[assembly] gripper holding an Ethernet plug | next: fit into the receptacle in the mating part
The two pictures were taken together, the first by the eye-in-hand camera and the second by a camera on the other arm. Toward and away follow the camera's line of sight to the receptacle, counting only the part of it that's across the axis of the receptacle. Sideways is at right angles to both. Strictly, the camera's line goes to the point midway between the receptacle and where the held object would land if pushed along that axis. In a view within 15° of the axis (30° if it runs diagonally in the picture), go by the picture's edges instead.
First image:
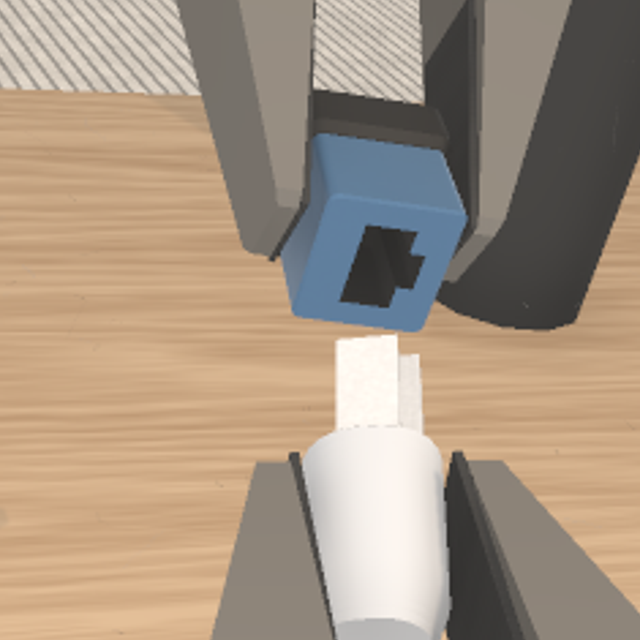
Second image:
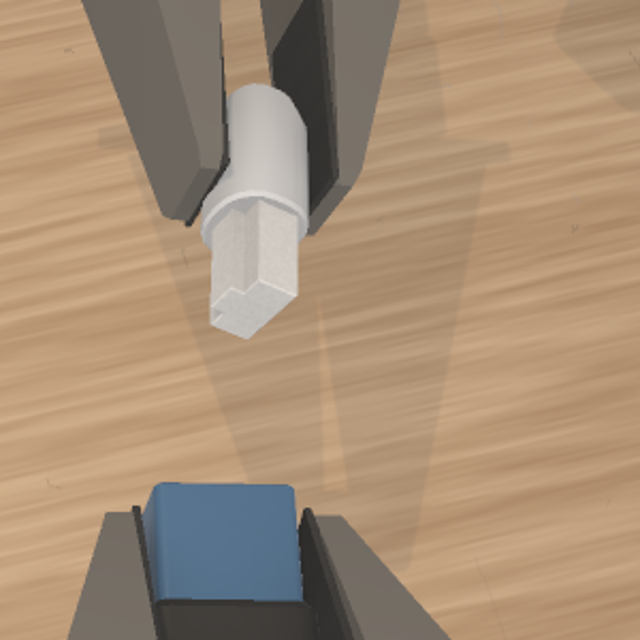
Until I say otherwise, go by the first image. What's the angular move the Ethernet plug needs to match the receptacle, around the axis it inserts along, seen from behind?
23 degrees clockwise
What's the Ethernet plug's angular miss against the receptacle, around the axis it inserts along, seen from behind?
23 degrees counterclockwise
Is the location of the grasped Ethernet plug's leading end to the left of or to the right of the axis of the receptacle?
Left
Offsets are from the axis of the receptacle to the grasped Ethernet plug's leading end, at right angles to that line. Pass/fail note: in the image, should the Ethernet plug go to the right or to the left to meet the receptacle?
To the right
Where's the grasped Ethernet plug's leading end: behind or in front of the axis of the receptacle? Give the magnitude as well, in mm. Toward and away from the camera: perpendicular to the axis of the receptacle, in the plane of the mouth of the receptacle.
In front, 6 mm
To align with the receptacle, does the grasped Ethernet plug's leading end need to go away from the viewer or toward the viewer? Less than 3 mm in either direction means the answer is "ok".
Away
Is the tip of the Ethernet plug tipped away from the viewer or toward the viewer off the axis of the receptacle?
Toward
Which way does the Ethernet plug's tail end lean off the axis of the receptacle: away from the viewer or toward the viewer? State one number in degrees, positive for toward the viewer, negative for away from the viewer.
-4
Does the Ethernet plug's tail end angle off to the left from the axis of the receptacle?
Yes
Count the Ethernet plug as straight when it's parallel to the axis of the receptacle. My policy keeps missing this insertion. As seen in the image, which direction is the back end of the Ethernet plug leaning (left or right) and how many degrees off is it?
Left, 9 degrees
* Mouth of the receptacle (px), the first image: (377, 267)
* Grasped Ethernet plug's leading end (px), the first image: (370, 373)
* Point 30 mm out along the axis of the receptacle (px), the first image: (419, 409)
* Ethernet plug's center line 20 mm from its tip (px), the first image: (372, 503)
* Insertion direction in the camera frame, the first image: [0.01, -0.69, 0.72]
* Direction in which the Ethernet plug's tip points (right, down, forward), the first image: [0.14, -0.77, 0.63]
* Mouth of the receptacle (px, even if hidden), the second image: (210, 509)
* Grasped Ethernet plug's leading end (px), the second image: (252, 311)
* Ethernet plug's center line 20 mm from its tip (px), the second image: (254, 206)
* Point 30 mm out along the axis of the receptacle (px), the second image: (200, 317)
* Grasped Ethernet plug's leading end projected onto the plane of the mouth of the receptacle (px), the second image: (266, 500)
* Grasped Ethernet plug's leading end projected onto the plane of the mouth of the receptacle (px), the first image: (335, 237)
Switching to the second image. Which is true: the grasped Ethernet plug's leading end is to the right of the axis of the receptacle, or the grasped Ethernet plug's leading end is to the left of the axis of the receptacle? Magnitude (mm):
Right, 7 mm
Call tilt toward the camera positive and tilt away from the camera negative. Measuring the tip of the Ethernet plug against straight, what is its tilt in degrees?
+9°
